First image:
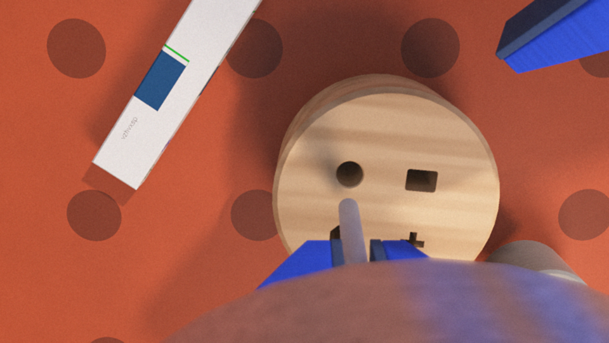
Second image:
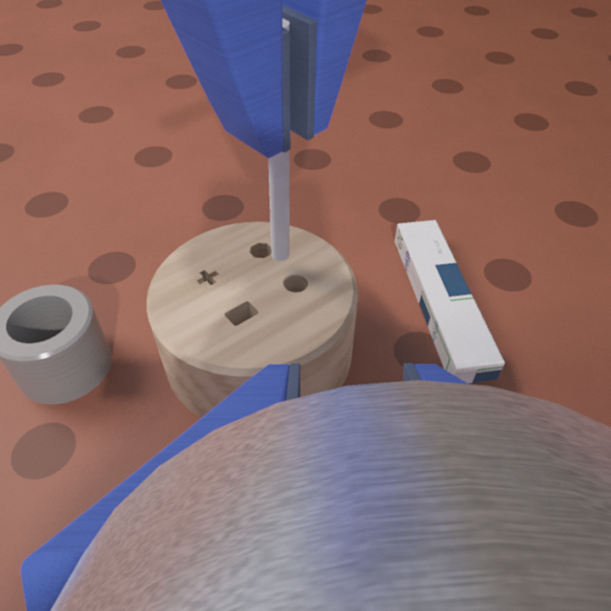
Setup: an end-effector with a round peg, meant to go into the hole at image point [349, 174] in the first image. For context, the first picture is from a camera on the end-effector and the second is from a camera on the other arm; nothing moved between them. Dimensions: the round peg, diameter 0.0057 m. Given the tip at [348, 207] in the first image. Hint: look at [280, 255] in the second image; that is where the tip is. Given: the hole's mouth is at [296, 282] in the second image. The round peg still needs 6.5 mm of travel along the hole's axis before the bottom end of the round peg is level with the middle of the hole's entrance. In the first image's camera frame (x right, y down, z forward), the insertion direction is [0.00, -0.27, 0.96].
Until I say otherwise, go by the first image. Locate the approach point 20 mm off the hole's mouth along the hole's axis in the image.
[354, 196]
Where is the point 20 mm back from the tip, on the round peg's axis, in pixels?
[351, 233]
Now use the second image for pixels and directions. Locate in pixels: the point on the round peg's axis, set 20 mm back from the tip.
[279, 204]
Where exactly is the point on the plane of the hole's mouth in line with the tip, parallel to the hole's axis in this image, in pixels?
[281, 269]
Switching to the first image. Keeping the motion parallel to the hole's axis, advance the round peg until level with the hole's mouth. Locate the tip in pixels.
[347, 200]
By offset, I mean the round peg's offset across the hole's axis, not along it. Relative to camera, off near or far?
Far
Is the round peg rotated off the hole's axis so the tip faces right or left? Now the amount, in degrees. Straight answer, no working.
right, 1°
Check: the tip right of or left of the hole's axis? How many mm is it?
left, 2.2 mm
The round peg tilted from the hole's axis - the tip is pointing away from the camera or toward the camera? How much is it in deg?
away, 1°
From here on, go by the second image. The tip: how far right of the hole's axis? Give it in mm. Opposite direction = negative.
-4.8
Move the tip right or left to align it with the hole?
right
